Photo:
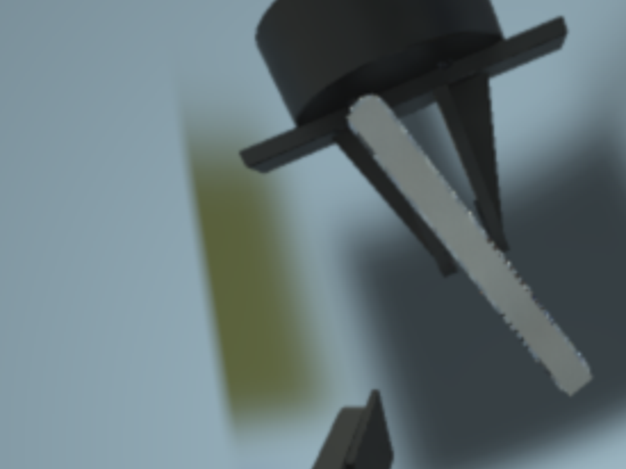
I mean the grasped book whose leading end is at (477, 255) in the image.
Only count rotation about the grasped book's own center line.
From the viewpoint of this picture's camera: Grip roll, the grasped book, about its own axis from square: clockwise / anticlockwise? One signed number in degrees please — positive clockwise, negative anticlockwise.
-16
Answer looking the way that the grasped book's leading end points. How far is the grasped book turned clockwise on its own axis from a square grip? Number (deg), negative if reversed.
16
